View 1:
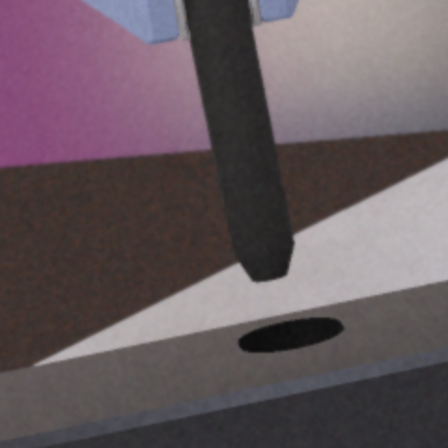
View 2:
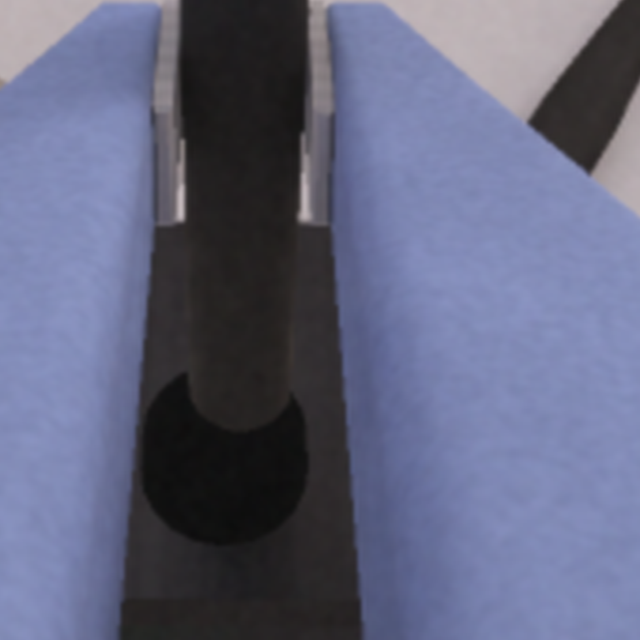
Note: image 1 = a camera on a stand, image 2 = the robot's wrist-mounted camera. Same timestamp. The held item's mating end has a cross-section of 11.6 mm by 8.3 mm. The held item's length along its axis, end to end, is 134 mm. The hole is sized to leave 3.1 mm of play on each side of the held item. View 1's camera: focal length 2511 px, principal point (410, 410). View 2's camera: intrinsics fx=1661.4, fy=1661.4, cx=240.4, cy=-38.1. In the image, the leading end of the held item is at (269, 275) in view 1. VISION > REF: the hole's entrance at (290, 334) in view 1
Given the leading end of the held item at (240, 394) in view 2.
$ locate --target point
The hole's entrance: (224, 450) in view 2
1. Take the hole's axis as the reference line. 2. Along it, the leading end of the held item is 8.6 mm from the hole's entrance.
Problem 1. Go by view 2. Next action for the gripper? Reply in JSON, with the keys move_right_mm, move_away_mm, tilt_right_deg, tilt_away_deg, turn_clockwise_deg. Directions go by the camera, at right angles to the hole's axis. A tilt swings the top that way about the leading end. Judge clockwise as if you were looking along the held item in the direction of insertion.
{"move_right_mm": -1.4, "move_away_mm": 0.0, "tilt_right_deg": 0, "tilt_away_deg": 0, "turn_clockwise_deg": 0}

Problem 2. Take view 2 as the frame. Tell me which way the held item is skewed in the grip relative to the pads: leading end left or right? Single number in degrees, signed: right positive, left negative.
0
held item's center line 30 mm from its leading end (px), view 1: (225, 57)
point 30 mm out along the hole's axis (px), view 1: (249, 119)
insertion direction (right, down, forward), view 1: [0.17, 0.95, 0.26]
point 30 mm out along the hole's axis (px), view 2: (222, 235)
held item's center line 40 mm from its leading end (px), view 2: (243, 64)
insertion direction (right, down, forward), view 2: [0.00, 0.73, 0.68]
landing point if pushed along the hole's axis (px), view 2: (240, 449)
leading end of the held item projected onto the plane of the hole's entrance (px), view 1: (280, 336)
